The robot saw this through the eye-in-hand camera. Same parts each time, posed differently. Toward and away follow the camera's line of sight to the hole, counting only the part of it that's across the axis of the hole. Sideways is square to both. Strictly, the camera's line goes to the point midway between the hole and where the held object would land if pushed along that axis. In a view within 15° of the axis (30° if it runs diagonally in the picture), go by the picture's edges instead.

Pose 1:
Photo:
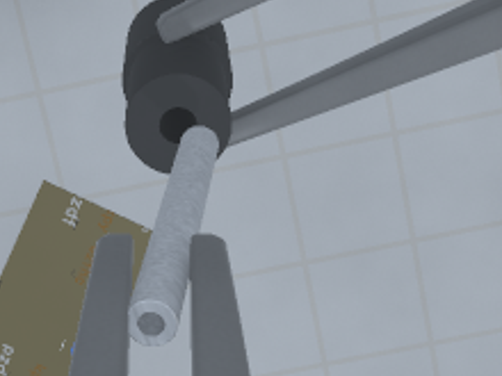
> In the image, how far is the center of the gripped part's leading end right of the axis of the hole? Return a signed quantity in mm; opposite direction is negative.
3.8
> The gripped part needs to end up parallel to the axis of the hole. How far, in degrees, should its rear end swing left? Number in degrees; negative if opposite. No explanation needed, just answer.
-6.7
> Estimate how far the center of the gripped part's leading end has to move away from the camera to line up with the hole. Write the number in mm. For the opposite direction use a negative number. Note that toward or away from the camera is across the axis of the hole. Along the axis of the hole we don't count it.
-0.3
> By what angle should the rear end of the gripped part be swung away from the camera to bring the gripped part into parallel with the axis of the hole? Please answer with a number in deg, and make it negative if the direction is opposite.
0.3
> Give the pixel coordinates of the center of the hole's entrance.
(178, 125)
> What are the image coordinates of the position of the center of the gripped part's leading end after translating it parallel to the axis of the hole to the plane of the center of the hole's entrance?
(198, 126)

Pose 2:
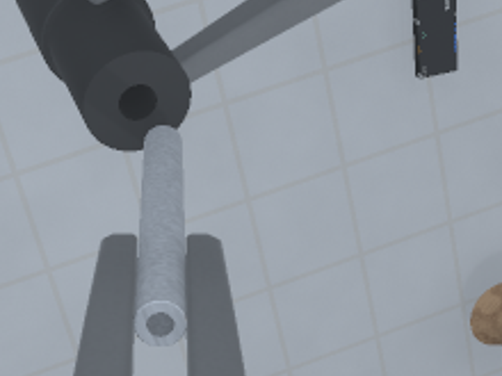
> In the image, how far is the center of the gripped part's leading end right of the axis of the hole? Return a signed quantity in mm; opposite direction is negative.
0.2
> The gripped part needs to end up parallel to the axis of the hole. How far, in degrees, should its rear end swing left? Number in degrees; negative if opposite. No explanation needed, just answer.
-10.7
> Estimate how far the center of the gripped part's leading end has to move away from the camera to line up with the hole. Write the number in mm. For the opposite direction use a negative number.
-7.7
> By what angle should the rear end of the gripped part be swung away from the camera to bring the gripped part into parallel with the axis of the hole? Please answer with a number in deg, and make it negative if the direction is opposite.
17.6
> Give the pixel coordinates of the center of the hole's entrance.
(137, 102)
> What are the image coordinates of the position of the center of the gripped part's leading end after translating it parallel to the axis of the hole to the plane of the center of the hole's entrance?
(157, 133)

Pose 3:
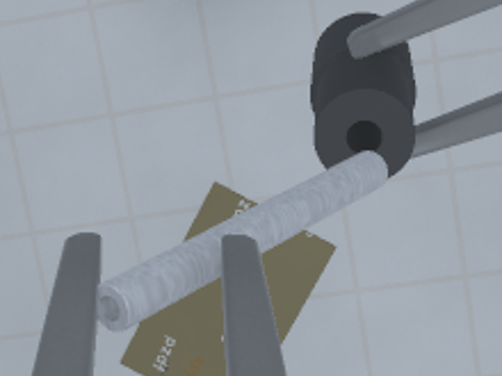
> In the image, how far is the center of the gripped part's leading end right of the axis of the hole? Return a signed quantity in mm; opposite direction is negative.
0.9
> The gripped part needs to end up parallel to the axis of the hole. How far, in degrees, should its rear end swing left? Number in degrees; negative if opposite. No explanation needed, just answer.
-31.6
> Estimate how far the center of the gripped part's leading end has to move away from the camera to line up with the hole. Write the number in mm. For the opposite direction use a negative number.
5.0
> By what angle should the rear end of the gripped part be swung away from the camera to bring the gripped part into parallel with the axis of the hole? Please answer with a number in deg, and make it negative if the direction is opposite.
4.5
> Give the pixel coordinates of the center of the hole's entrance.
(364, 137)
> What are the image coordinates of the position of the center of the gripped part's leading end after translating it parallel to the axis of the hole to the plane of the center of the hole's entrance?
(367, 112)

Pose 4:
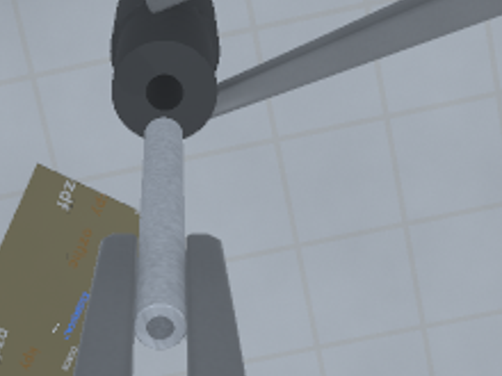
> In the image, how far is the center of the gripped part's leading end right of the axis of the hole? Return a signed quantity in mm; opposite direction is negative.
0.0
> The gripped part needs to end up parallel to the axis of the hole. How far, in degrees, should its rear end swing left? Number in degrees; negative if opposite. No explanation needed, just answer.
-0.1
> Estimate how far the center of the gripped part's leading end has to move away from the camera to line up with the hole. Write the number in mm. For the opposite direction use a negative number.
-3.5
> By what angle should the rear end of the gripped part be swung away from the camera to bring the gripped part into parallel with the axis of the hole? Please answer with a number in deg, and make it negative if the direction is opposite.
-1.7
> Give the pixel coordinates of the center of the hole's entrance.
(164, 92)
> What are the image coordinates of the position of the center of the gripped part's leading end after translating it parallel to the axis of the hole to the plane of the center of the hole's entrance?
(164, 110)

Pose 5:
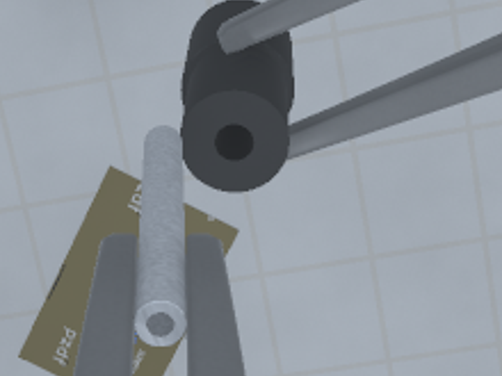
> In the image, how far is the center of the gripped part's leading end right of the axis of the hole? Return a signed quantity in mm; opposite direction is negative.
-12.6
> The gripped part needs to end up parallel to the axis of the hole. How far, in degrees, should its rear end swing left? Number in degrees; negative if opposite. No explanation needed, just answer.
4.0
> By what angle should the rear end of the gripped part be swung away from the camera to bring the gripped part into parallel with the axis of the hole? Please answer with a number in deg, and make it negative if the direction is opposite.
2.5
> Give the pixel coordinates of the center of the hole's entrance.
(234, 142)
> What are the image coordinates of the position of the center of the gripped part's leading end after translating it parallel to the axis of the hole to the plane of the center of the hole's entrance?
(164, 137)

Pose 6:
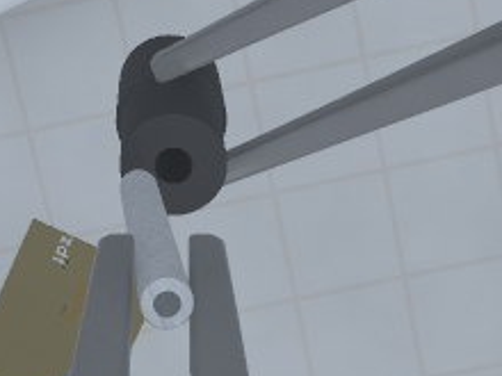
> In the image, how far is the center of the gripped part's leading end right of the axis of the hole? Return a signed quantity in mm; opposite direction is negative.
-6.4
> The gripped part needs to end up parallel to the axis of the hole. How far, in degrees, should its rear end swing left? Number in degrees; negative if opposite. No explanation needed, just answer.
3.9
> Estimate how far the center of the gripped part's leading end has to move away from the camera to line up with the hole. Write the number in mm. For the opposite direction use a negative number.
-2.1
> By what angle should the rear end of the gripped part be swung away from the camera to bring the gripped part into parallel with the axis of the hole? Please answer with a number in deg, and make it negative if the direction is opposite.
8.1
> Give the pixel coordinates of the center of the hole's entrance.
(173, 165)
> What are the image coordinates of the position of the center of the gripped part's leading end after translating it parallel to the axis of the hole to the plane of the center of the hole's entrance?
(138, 176)

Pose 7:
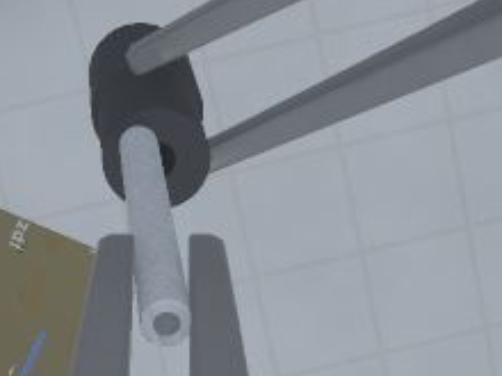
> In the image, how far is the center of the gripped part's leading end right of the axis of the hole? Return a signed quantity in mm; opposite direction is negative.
-2.7
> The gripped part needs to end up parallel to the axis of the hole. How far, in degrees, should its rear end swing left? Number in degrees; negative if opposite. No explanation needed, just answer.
0.0
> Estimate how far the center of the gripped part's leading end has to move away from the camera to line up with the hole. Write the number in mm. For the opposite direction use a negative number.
4.9
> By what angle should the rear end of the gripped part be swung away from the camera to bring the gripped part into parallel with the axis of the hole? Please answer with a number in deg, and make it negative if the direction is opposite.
0.0
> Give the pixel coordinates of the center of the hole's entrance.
(156, 160)
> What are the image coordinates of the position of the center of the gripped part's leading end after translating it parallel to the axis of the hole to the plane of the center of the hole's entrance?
(137, 138)

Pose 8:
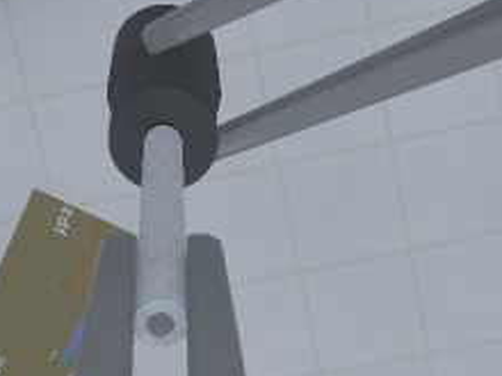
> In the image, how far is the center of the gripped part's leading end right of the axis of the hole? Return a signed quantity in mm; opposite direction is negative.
0.0
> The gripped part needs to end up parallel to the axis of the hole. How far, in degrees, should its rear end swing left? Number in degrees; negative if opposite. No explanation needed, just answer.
0.0
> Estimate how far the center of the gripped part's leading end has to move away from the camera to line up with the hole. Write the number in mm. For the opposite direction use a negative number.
0.0
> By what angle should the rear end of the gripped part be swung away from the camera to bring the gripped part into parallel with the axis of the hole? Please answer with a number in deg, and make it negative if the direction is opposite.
0.0
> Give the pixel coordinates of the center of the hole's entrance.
(163, 140)
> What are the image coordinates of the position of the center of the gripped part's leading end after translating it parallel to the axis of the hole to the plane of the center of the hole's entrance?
(163, 140)
